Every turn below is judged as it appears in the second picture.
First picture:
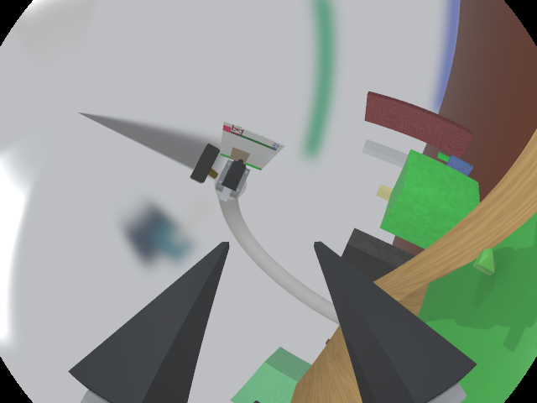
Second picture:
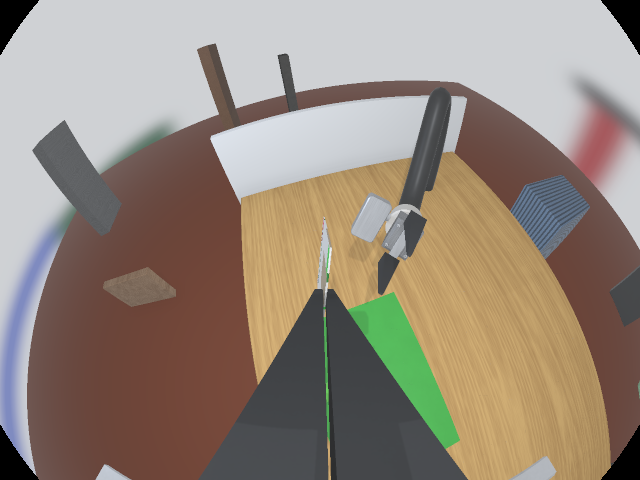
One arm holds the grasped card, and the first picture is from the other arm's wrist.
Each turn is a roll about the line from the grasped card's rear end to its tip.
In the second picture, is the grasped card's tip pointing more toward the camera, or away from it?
away

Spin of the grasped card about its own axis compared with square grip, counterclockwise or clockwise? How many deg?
5.0° clockwise

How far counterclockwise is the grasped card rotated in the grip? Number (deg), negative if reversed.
-5.0
